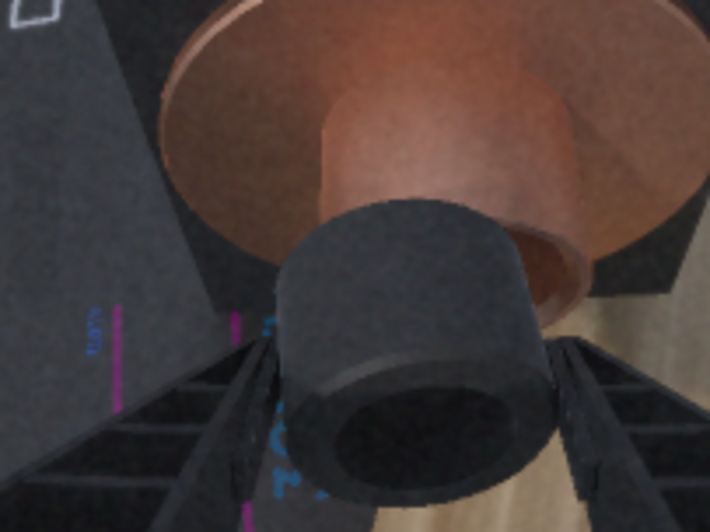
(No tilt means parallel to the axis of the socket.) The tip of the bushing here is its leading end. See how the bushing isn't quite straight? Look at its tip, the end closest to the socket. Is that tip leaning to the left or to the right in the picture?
Left

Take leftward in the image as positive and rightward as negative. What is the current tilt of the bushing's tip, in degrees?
6°

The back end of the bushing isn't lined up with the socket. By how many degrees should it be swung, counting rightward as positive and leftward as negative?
-6°

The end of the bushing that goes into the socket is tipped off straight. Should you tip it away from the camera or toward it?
toward

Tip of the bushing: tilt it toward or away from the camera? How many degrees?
Toward, 13°

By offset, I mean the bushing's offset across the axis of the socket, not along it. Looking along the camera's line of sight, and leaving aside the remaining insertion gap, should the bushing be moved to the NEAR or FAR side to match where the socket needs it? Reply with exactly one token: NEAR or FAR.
FAR

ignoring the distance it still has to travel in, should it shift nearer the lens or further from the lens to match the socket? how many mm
further from the lens, 17.6 mm

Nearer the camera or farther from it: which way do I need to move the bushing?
Farther from it.

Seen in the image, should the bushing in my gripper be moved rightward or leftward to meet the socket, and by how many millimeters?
Rightward, 7.9 mm

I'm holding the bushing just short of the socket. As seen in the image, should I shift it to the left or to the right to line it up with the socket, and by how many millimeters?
To the right, 7.9 mm

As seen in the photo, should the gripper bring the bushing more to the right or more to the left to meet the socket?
It should bring it more to the right.
